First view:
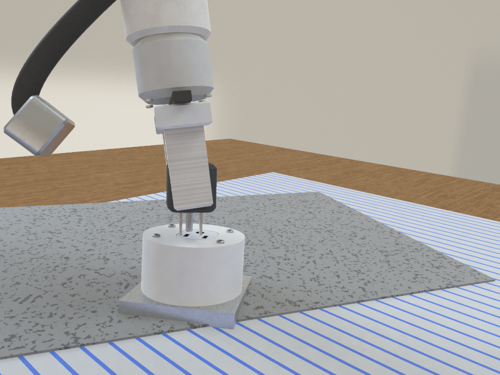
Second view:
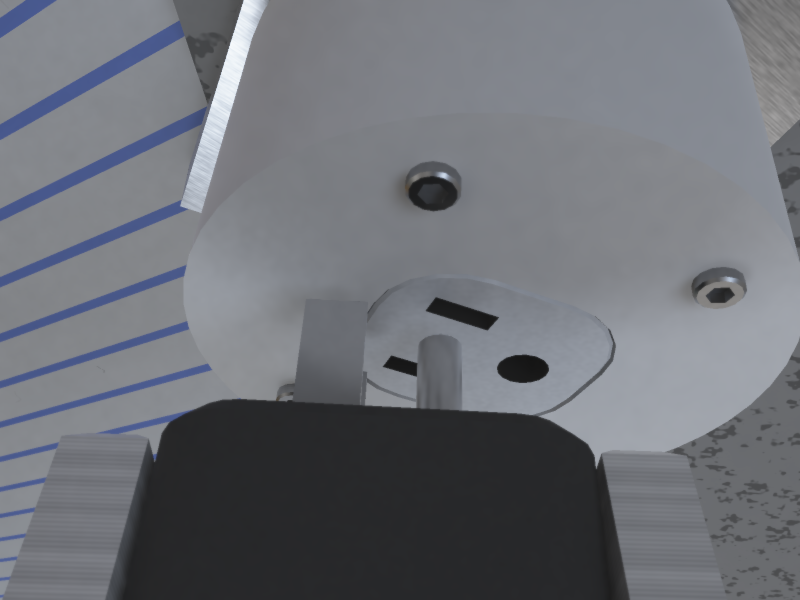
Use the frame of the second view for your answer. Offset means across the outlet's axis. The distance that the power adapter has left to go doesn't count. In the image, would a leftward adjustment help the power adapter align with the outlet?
No
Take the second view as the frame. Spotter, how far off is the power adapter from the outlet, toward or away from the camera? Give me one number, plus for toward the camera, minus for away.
+6.6 mm
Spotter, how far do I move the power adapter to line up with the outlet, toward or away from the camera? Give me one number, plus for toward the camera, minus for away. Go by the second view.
-6.6 mm
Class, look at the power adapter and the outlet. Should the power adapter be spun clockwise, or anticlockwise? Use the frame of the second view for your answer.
clockwise
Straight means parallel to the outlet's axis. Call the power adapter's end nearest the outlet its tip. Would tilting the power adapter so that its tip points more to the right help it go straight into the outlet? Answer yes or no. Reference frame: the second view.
yes
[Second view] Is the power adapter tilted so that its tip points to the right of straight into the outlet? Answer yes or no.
no
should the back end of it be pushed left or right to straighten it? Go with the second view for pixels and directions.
left
